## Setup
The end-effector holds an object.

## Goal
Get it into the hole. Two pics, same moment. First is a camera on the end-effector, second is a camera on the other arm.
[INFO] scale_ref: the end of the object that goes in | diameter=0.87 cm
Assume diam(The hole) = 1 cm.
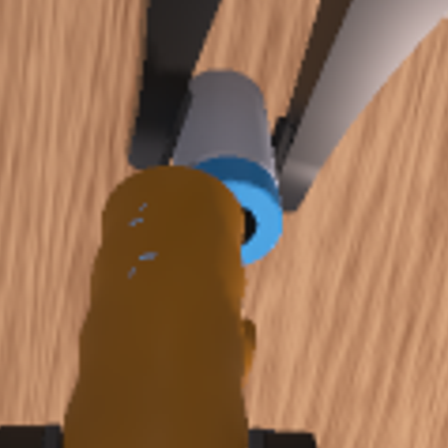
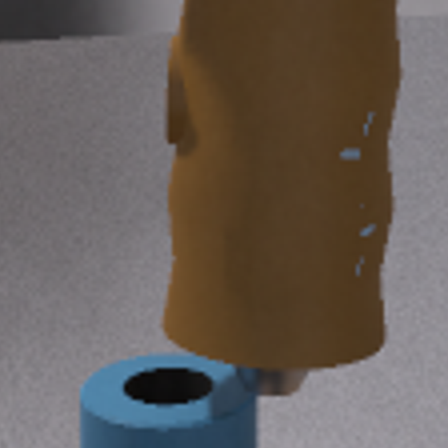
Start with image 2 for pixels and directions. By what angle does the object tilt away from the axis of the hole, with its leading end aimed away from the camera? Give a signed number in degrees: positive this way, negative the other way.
-1
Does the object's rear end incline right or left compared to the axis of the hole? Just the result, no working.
right
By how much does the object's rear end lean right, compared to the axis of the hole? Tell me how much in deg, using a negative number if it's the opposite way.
3
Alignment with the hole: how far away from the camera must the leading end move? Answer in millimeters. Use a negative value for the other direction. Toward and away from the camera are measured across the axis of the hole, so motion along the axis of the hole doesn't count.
3
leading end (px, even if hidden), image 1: (175, 200)
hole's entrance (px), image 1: (228, 226)
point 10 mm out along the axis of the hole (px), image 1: (231, 265)
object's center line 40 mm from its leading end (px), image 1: (159, 388)
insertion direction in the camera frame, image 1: [-0.03, -0.44, 0.90]
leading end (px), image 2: (270, 385)
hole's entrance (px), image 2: (168, 385)
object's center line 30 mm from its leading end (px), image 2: (284, 102)
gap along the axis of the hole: 1 mm
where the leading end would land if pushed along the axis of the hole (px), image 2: (270, 396)
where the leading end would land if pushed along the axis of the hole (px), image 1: (175, 196)
